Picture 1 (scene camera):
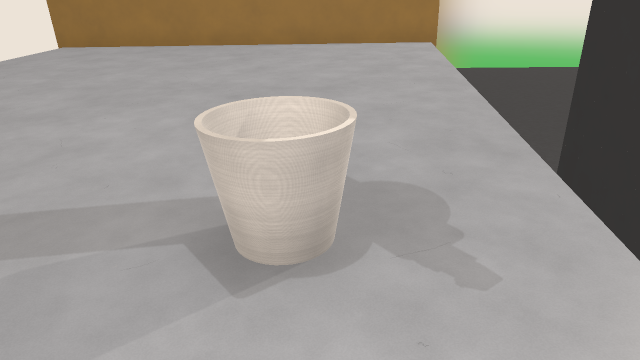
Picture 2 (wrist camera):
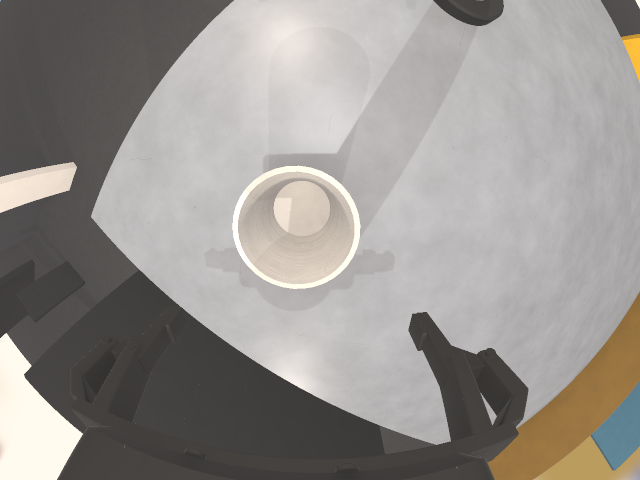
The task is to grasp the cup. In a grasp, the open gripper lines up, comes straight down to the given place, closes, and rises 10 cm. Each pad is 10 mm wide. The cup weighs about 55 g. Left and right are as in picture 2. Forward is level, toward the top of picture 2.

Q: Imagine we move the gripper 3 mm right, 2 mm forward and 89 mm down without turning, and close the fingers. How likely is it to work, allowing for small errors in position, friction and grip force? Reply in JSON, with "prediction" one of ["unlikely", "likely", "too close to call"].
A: {"prediction": "too close to call"}

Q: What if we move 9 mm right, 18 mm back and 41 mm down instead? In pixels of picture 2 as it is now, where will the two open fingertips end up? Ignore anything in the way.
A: [231, 303] and [399, 306]

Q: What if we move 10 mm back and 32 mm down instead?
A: [210, 299] and [391, 303]

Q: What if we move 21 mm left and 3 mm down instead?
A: [155, 308] and [365, 320]

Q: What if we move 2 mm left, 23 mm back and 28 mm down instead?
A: [209, 318] and [386, 323]

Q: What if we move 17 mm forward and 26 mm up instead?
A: [148, 318] and [438, 328]

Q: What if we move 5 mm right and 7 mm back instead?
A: [196, 327] and [415, 332]

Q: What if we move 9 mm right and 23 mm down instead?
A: [215, 293] and [412, 296]

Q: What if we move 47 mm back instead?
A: [207, 377] and [393, 383]
